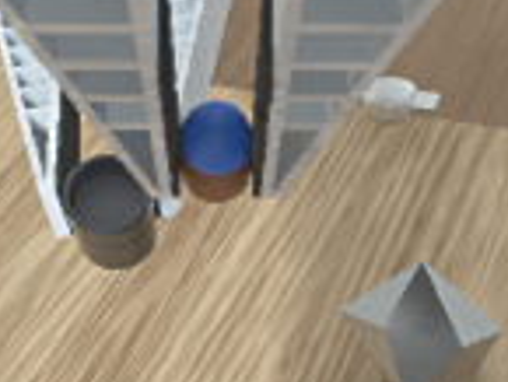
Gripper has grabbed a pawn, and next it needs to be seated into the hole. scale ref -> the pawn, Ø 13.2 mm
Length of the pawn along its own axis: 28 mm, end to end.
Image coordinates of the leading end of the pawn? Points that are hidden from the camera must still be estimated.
[216, 168]

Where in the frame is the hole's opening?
[106, 192]

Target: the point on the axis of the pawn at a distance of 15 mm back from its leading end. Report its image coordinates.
[216, 148]

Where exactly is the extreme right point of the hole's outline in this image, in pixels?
[144, 187]

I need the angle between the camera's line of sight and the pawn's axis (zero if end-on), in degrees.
13°

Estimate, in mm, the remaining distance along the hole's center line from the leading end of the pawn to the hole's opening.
19.5 mm

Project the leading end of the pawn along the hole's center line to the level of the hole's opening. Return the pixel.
[216, 207]

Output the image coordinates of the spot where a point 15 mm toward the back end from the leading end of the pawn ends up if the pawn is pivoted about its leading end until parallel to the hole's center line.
[216, 132]

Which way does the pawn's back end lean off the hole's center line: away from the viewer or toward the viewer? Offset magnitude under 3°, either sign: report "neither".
toward

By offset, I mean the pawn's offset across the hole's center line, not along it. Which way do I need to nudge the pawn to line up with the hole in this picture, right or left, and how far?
Left, 21.4 mm

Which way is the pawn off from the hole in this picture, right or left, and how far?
Right, 21.4 mm

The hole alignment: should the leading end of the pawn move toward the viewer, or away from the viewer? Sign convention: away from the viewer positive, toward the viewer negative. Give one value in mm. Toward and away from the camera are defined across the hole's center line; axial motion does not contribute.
+6.5

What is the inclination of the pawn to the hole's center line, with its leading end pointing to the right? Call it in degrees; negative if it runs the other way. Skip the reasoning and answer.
+2
